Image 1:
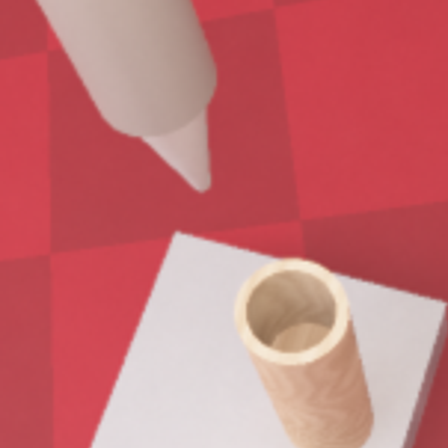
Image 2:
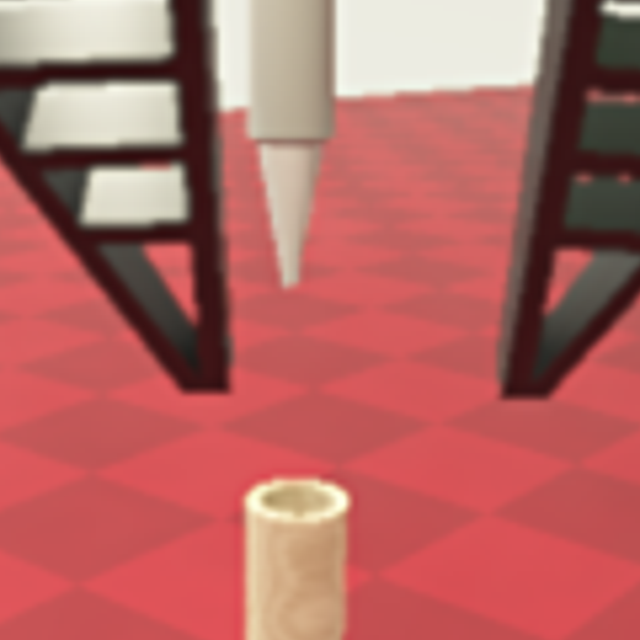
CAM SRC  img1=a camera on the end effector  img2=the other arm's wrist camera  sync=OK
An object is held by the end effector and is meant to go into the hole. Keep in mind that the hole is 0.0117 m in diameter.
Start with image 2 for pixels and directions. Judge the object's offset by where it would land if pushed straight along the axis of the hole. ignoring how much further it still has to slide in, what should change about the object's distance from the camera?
make it closer

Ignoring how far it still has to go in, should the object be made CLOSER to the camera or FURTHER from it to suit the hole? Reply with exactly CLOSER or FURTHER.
CLOSER

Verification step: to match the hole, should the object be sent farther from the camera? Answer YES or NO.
NO

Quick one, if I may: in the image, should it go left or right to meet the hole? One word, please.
right

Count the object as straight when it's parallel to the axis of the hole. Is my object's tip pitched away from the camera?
No.

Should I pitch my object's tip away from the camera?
Yes.
